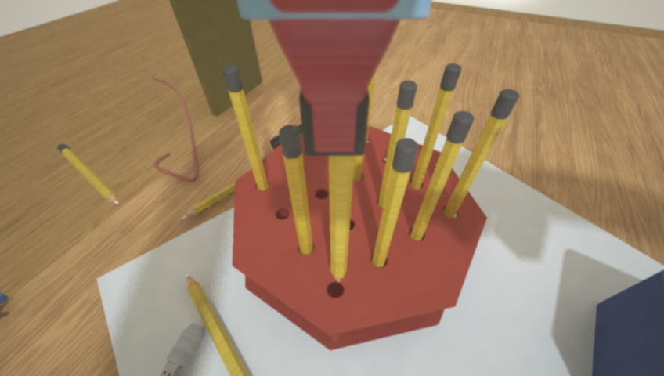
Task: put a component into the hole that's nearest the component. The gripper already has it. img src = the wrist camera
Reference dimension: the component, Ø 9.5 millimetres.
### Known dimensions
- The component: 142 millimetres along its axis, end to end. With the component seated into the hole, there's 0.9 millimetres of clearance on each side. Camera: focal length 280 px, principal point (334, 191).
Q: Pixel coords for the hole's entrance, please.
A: (335, 288)
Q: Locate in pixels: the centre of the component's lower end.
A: (338, 281)
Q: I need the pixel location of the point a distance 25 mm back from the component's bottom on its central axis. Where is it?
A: (338, 263)
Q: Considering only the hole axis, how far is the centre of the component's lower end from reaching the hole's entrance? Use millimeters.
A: 4 mm
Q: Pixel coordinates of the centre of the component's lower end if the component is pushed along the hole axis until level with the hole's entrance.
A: (338, 283)
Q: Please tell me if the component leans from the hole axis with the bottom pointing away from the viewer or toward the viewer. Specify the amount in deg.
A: 0 degrees
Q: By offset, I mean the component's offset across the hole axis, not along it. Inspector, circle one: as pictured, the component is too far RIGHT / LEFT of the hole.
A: Right
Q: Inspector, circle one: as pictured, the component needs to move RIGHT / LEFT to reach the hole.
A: Left
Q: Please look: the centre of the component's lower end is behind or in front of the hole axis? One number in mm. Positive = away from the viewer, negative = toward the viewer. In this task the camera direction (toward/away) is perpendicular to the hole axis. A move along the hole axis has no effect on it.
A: 4
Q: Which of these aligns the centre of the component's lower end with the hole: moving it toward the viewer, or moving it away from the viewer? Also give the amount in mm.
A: 4 mm toward
